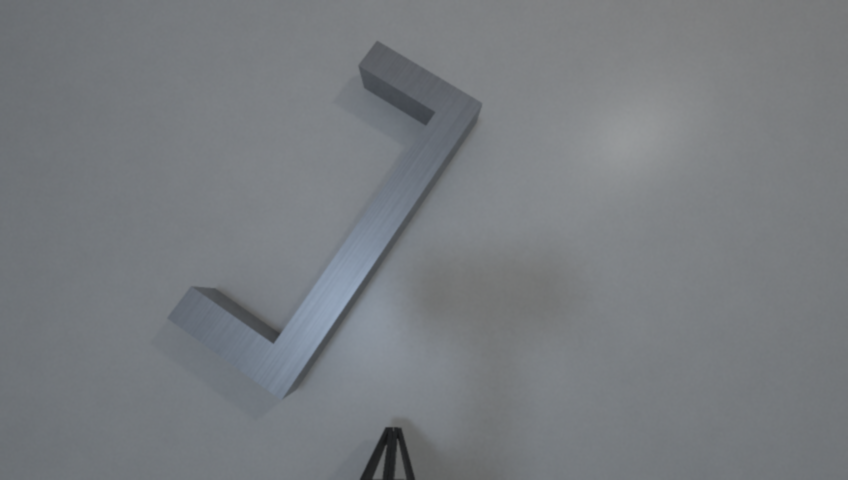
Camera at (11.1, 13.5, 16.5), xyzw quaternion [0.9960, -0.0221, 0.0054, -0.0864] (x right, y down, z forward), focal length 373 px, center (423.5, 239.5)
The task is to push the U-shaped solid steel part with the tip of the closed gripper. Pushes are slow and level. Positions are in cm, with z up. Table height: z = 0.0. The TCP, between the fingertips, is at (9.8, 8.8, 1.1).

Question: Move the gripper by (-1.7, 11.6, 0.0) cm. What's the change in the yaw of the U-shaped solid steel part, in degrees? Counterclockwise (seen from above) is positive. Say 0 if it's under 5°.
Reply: 0

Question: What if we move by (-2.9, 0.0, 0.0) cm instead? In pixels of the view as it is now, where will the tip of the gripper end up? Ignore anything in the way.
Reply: (317, 435)

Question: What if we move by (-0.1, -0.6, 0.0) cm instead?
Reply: (392, 447)

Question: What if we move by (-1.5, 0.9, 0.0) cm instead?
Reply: (354, 407)

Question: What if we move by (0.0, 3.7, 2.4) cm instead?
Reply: (384, 337)

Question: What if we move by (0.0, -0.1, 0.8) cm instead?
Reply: (392, 442)
